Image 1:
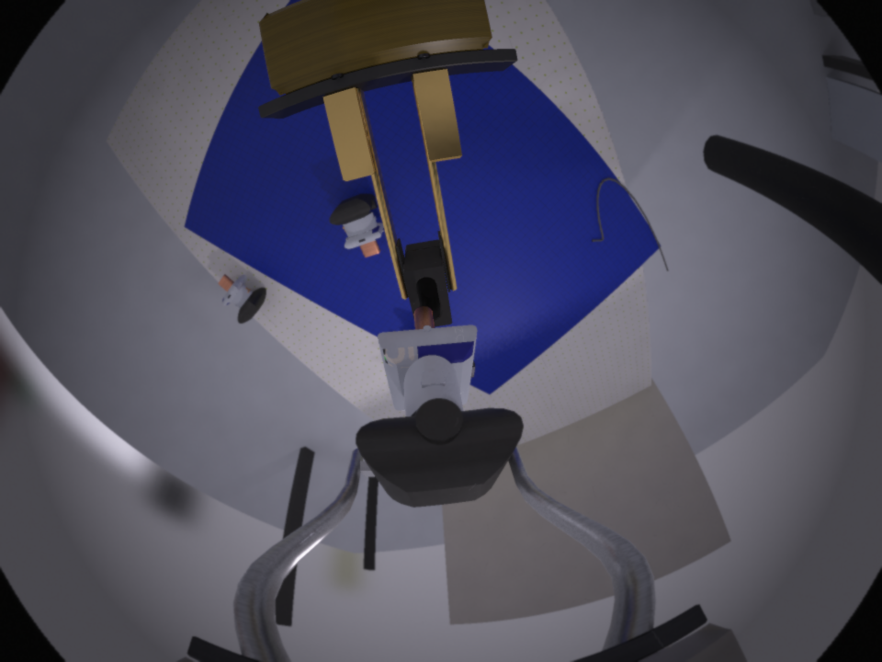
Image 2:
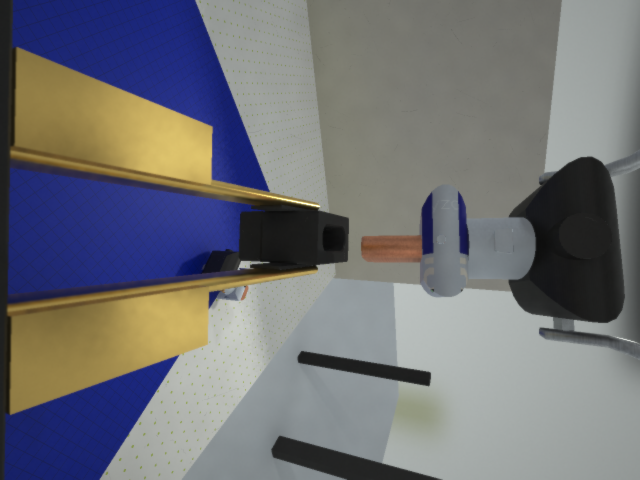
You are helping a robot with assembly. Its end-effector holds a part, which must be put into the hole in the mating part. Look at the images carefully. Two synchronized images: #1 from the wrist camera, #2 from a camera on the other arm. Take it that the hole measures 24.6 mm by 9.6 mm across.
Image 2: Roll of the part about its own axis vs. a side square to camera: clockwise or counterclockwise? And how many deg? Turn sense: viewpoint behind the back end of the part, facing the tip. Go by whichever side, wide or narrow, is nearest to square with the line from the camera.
7 degrees clockwise
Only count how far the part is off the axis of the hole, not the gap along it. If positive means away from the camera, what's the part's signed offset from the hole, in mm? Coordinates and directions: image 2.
+6 mm
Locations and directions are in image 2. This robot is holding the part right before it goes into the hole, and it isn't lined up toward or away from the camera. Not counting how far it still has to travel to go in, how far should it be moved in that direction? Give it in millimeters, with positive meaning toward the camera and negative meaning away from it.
+6 mm
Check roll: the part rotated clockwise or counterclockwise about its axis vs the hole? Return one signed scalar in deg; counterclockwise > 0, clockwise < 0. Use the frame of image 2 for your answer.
-8
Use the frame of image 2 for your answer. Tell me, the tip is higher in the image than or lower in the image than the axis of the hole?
Lower
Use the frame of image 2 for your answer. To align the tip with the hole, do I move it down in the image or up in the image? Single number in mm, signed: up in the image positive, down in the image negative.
4
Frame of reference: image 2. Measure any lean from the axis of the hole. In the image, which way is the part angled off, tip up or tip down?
Tip down
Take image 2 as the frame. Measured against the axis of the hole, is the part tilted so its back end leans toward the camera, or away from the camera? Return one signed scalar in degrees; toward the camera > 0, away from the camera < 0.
-9
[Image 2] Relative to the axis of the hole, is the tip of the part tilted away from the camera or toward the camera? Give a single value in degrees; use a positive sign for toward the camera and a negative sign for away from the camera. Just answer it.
9
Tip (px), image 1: (423, 323)
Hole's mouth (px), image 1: (429, 299)
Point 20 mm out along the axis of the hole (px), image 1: (430, 325)
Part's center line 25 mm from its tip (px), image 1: (428, 367)
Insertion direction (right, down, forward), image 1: [-0.06, -0.63, 0.78]
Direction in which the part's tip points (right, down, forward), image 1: [-0.12, -0.73, 0.67]
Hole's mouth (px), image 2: (334, 238)
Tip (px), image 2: (364, 249)
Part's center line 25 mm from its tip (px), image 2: (432, 249)
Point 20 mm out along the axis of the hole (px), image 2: (386, 240)
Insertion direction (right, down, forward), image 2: [-0.92, -0.02, 0.38]
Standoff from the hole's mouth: 10 mm
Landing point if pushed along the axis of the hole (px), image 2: (339, 248)
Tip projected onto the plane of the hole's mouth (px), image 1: (423, 310)
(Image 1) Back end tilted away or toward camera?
away
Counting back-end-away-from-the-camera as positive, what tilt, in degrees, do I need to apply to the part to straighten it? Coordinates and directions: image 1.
-8 degrees
